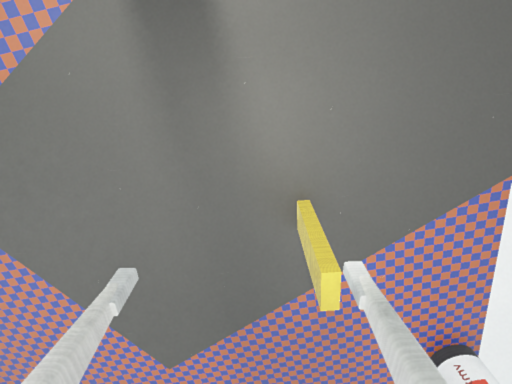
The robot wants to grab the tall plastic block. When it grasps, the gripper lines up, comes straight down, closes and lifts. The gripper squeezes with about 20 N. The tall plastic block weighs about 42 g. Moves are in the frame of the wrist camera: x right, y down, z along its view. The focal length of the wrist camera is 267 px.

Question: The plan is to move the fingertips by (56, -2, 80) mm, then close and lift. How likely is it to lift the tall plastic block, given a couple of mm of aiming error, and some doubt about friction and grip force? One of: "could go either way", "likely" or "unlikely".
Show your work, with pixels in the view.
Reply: Open fingertips: (251, 241) and (381, 237)
Their height above the table: 64 mm
Way in: clear.
The fingers overlap it by 45 mm from their tips.
Width at the pads: 12 mm
Once gripped, the pads press on it head-on.
Weight: about 42 g
Center of mass: (314, 245), 12 mm horizontally from the middle of where it's gripped
The pads can hold that.
Answer: likely

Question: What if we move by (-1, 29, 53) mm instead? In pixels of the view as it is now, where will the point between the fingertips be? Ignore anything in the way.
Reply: (243, 289)

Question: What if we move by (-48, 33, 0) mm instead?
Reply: (144, 335)
